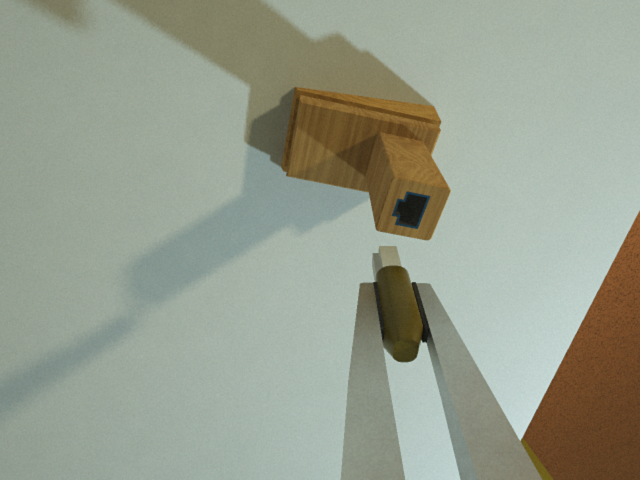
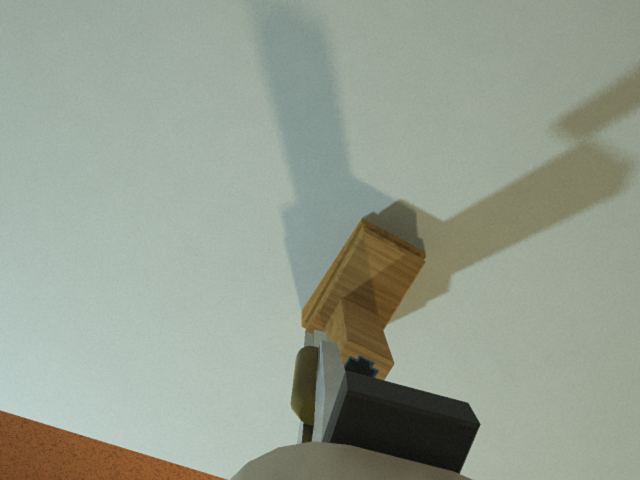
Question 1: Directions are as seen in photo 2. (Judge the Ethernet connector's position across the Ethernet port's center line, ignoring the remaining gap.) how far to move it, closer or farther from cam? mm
farther, 14.6 mm
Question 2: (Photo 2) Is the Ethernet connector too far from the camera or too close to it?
Too close to the camera, by 14.6 mm.
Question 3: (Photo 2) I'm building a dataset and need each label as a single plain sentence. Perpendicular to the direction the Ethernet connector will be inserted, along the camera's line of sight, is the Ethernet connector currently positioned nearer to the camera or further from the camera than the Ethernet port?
It is positioned nearer to the camera.
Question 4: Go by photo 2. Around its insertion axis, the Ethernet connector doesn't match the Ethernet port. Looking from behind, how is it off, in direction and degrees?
Counter-clockwise by 12.1°
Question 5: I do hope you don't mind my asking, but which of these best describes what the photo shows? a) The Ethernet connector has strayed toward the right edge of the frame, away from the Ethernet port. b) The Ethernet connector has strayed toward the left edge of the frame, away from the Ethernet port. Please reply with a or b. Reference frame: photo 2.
b
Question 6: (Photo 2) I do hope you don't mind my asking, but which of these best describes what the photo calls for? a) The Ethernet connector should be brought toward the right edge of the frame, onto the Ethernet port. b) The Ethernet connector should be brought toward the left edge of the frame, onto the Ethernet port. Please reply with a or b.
a
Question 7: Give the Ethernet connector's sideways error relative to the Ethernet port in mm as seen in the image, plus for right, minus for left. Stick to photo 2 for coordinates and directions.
-16.4 mm
